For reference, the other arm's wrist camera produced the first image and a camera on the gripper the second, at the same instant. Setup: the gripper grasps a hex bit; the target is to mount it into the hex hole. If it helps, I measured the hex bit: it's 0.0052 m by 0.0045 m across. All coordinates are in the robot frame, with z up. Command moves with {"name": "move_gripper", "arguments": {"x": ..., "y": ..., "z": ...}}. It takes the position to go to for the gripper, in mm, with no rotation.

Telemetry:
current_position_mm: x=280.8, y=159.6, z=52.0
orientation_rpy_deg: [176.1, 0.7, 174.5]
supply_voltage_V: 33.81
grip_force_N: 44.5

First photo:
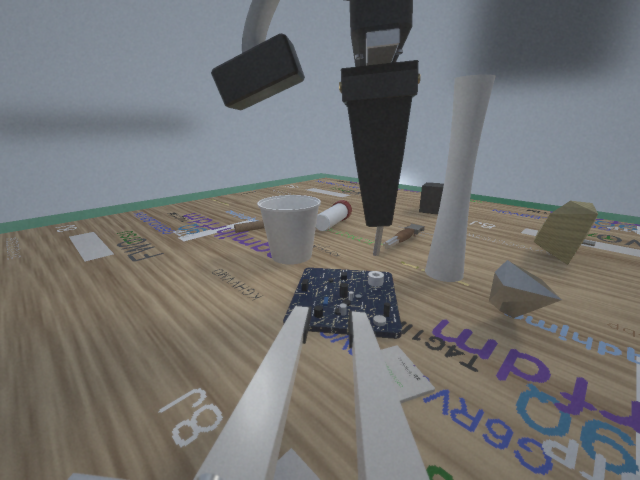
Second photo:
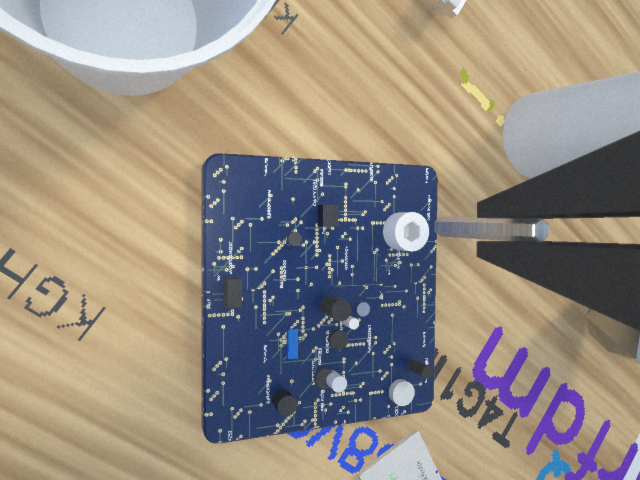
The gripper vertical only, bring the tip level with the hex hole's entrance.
{"name": "move_gripper", "arguments": {"x": 280.8, "y": 159.6, "z": 36.6}}
